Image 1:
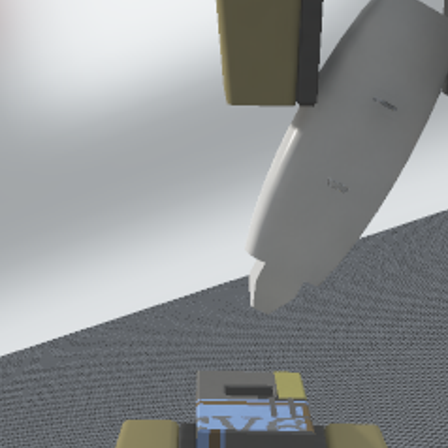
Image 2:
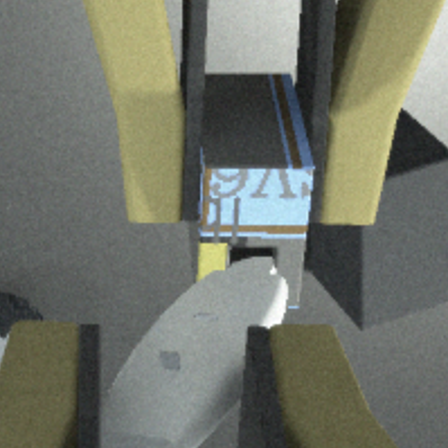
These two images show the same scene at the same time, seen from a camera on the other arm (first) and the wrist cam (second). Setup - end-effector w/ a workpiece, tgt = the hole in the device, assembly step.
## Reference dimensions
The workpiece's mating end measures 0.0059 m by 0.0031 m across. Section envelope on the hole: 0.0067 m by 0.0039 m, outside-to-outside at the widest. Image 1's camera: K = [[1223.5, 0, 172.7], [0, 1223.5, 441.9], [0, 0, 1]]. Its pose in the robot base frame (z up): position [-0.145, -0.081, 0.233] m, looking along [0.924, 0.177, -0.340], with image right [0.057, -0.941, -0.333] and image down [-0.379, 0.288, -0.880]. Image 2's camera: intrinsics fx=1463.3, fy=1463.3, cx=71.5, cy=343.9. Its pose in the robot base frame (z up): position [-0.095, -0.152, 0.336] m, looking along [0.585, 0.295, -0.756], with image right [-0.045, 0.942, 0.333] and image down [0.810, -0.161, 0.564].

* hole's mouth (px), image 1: (249, 390)
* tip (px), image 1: (259, 309)
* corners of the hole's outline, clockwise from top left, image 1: (225, 385), (272, 386), (274, 395), (225, 394)
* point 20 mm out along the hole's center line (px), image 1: (255, 250)
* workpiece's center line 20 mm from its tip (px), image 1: (334, 169)
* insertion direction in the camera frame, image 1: [-0.02, 0.92, 0.38]
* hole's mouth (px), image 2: (253, 259)
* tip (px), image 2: (264, 260)
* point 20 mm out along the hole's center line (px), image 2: (265, 338)
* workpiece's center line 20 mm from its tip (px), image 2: (207, 343)
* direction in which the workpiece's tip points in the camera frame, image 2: [0.45, -0.55, 0.70]
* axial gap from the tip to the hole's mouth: 14.4 mm
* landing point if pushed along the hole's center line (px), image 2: (255, 206)
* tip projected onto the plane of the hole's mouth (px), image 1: (254, 413)
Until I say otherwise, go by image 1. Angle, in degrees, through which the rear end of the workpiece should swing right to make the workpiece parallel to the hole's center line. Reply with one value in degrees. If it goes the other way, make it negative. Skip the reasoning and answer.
-26
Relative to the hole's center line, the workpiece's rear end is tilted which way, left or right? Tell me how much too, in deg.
right, 26 degrees
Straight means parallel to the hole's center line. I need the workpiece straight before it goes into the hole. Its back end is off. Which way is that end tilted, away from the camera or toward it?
Away from the camera.
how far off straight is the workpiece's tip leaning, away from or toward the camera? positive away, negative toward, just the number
-4°
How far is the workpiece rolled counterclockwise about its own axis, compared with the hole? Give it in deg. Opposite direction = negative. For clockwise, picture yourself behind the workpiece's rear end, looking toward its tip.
13
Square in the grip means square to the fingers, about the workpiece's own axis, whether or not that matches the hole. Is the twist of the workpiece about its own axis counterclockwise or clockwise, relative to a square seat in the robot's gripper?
counterclockwise
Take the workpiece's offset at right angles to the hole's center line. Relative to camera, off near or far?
Near
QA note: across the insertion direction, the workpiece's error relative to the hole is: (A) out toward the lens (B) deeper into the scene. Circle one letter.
A
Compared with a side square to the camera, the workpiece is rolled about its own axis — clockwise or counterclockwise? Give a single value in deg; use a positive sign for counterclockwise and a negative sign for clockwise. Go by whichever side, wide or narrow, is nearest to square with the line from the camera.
23
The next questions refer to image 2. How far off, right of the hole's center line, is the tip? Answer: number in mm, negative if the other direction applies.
1.6
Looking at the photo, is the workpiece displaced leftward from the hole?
No
